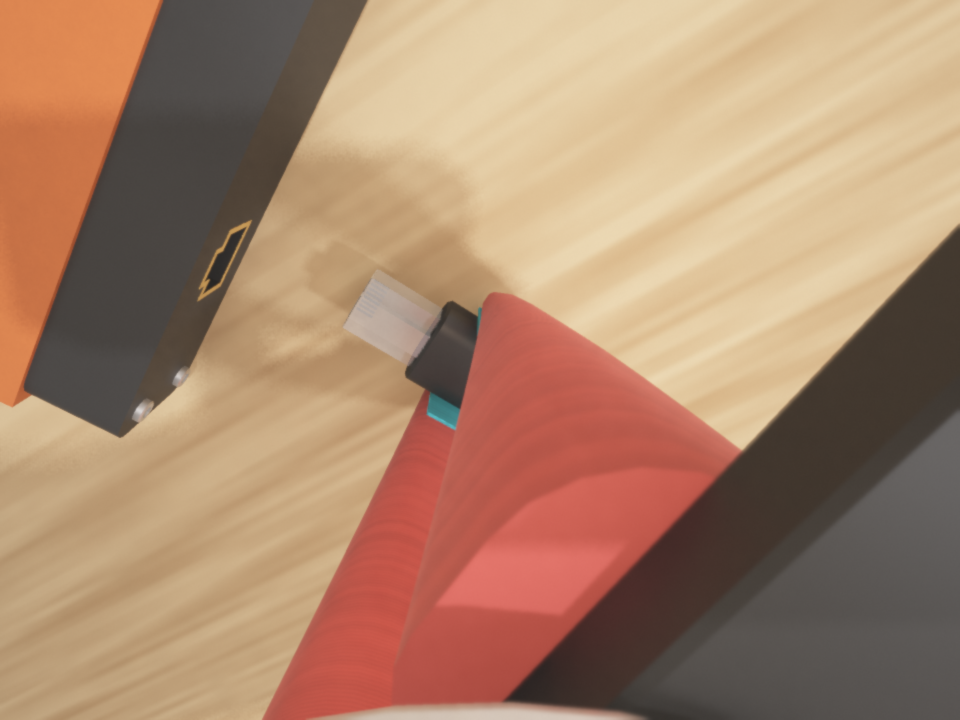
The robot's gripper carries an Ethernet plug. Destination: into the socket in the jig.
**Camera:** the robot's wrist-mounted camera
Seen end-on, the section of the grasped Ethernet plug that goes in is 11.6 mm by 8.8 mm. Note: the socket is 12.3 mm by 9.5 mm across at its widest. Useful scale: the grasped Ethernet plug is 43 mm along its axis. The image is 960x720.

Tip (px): (359, 297)
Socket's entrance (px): (224, 259)
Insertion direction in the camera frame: [-0.84, -0.50, -0.20]
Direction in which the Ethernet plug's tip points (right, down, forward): [-0.84, -0.51, -0.21]
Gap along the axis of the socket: 23 mm
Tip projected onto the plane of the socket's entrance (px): (250, 233)
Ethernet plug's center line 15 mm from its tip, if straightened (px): (426, 337)
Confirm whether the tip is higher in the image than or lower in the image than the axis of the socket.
Higher
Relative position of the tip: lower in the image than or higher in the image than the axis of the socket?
Higher
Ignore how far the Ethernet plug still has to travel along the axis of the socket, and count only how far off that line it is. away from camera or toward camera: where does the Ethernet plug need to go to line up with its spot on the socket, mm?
toward camera, 6 mm
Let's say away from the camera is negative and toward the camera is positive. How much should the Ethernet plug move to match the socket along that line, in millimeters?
+6 mm
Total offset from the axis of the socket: 9 mm
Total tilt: 0.6°
